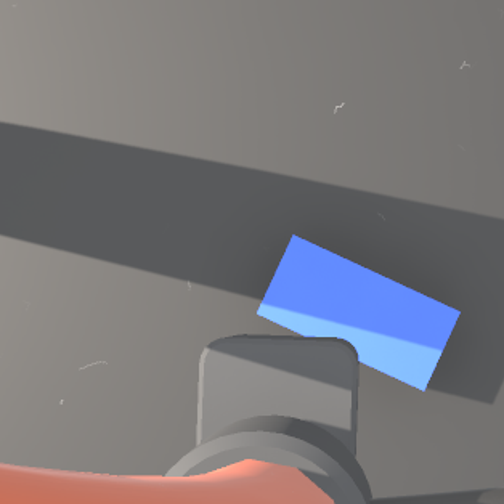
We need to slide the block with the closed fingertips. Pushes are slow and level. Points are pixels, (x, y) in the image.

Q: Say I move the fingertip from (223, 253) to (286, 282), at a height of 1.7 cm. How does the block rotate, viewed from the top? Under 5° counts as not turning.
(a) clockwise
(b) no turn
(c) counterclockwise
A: b
